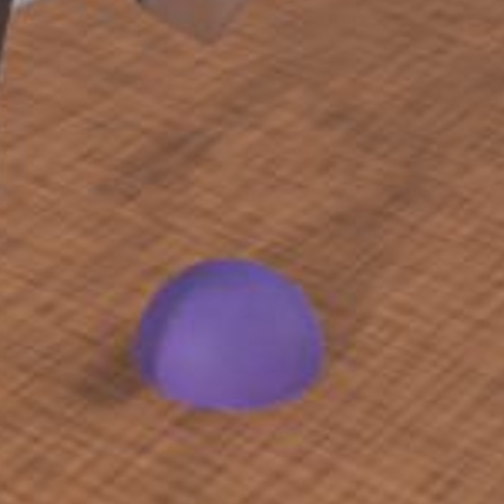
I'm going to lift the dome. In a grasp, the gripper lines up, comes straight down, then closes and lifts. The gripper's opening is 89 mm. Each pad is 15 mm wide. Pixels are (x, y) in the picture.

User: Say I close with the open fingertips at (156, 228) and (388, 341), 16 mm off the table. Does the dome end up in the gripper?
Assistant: No
